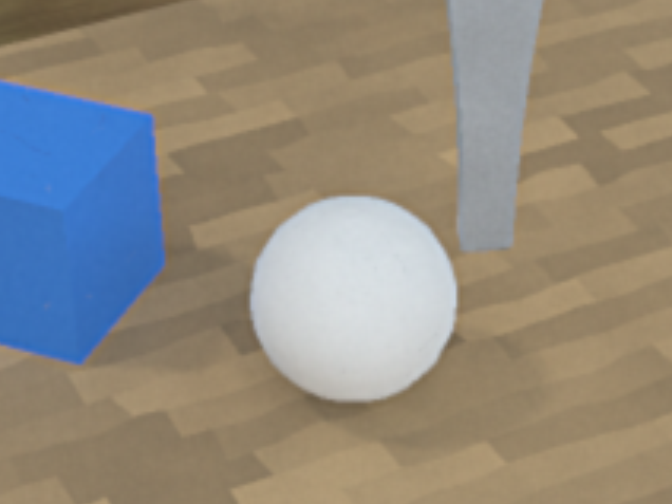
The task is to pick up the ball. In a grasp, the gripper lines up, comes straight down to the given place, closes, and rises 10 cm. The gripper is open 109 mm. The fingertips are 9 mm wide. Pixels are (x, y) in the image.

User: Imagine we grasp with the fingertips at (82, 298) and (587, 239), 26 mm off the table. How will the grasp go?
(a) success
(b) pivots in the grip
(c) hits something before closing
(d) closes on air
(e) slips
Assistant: a
